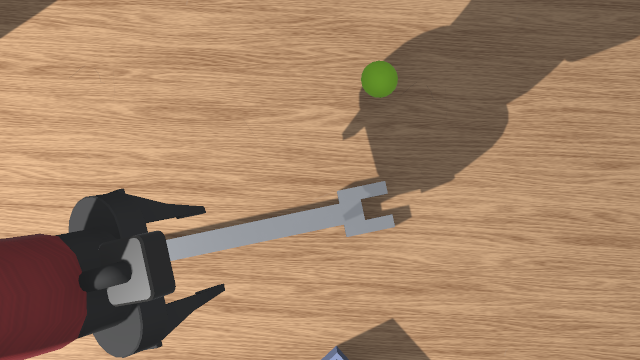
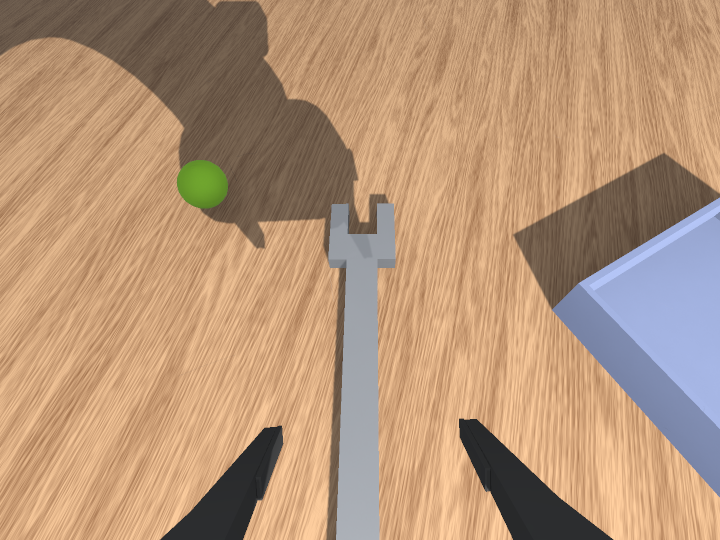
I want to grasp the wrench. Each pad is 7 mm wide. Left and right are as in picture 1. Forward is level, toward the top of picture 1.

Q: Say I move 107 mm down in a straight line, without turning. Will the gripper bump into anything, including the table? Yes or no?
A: Yes
